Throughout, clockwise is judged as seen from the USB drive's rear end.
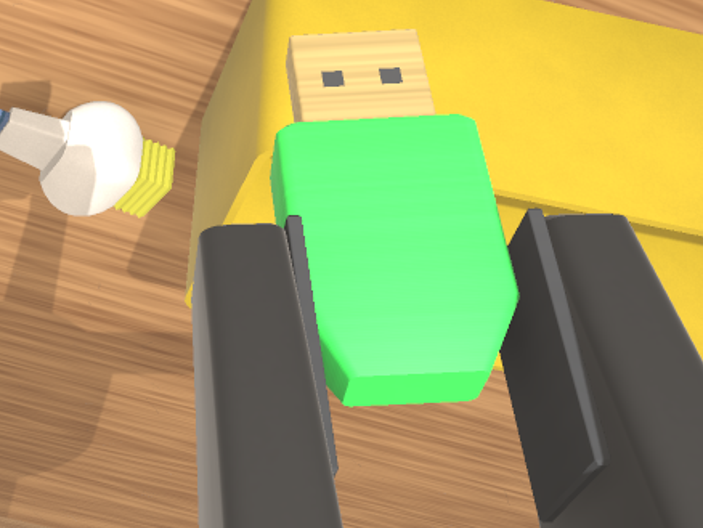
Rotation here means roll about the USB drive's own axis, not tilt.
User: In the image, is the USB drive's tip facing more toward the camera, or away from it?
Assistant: Away
